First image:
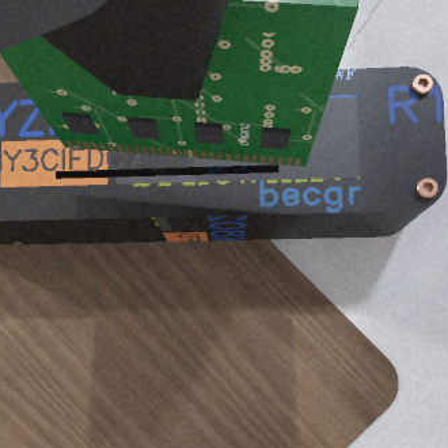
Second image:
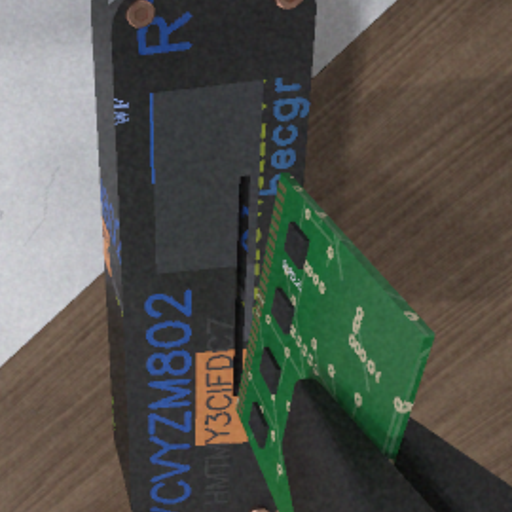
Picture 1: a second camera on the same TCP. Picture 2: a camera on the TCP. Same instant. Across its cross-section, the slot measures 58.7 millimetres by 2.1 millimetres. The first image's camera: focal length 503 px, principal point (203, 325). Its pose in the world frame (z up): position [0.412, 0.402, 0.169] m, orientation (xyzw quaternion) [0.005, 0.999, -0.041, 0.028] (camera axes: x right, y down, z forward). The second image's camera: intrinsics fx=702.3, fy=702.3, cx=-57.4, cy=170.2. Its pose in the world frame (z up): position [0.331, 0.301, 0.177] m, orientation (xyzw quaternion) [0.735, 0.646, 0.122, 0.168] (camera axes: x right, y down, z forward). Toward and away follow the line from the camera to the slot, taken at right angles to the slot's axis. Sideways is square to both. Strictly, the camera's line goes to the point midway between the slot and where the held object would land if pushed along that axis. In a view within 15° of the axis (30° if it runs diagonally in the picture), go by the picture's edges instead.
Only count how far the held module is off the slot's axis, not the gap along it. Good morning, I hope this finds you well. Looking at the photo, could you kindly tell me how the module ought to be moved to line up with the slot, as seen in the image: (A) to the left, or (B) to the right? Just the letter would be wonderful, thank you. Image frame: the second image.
A
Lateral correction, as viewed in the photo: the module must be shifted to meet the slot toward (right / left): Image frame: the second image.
Left
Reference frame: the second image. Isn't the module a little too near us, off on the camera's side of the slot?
Yes
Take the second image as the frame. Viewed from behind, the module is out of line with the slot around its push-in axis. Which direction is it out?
Clockwise
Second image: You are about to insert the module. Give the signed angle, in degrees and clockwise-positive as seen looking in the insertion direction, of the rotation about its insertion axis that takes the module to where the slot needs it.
-7°
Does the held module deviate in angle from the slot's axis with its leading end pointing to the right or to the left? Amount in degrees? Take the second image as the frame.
2° right
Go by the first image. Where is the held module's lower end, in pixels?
(183, 154)
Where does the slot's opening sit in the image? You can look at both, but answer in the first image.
(165, 171)
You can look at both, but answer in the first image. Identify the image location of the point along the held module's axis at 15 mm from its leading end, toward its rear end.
(176, 121)
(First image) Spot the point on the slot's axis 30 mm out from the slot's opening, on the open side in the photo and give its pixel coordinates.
(146, 114)
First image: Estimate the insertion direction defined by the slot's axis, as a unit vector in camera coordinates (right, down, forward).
[0.06, 0.08, 1.00]
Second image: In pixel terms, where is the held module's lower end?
(259, 299)
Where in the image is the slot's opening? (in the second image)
(240, 294)
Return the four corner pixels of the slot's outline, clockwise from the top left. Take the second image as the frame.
(239, 178), (250, 177), (241, 394), (232, 395)
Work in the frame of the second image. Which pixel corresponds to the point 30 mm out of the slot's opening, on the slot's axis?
(297, 385)
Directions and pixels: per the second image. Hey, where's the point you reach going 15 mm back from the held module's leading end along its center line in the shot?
(286, 345)
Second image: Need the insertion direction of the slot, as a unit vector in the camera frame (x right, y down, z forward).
[0.04, -0.40, 0.91]
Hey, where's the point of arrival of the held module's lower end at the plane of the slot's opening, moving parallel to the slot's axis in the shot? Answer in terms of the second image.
(241, 272)
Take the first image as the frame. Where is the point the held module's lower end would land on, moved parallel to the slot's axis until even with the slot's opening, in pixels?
(187, 171)
